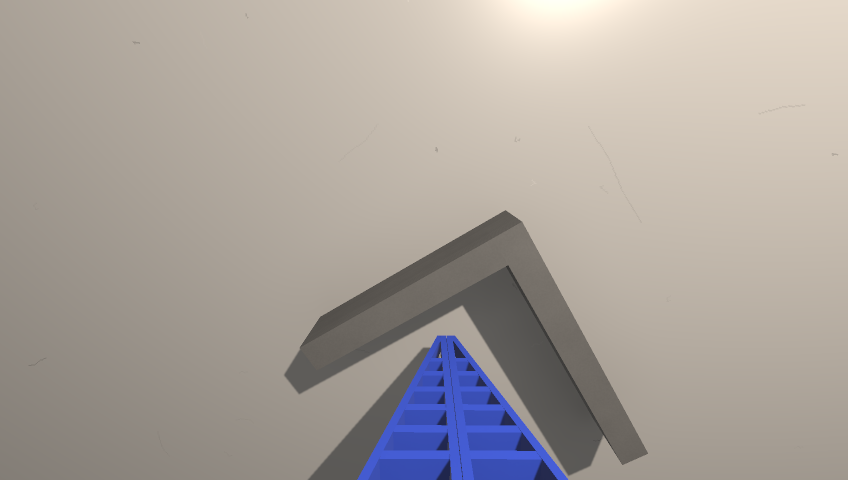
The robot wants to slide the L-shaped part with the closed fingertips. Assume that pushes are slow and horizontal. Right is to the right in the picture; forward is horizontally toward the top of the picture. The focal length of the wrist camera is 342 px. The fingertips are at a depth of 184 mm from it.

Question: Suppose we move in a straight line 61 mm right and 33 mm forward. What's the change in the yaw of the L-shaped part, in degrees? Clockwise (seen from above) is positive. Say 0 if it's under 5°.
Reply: 0

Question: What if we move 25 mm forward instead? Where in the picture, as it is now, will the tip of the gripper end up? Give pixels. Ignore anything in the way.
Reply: (446, 298)

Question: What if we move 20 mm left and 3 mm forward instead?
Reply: (408, 335)
